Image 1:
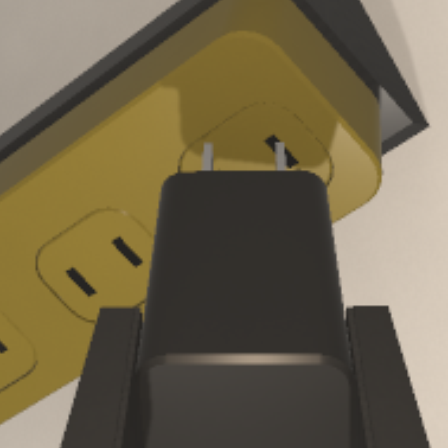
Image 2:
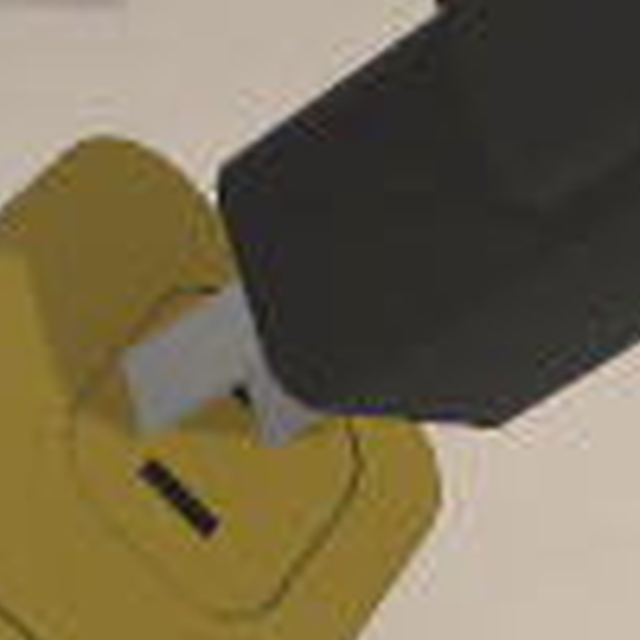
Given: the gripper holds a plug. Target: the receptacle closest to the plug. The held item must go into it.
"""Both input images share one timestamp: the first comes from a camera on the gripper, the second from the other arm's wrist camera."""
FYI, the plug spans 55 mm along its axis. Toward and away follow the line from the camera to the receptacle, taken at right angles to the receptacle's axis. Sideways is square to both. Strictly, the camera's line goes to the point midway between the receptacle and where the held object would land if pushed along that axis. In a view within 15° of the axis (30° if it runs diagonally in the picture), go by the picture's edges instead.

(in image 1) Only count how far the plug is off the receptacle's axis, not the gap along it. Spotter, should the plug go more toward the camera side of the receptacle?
No
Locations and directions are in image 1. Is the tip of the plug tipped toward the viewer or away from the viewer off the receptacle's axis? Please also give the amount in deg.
Away, 2°
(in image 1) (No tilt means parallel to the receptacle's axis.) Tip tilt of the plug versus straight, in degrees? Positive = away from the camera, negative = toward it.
+2°
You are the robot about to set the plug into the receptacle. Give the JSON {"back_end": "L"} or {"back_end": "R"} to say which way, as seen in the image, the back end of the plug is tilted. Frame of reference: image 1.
{"back_end": "R"}
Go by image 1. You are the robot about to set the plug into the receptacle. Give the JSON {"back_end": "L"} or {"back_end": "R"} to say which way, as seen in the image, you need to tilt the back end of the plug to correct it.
{"back_end": "L"}
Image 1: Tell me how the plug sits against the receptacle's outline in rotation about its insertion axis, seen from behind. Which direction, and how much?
Clockwise, 39 degrees
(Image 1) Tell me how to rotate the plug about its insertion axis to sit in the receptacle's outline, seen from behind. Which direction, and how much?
Counterclockwise, 39 degrees
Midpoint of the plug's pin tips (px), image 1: (244, 157)
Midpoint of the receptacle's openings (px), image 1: (254, 169)
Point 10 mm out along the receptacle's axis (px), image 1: (247, 204)
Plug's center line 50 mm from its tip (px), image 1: (245, 392)
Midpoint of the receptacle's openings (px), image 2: (217, 448)
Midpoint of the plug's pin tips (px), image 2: (197, 405)
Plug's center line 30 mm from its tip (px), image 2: (482, 219)
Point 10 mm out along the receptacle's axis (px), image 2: (296, 390)
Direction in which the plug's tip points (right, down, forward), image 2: [-0.69, 0.48, 0.54]
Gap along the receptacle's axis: 1 mm
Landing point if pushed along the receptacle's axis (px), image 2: (190, 411)
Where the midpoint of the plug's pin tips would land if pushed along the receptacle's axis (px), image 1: (245, 153)
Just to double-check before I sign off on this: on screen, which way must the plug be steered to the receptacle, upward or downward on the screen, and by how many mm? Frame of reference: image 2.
Downward, 3 mm
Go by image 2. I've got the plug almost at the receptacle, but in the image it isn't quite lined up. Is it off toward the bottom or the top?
top
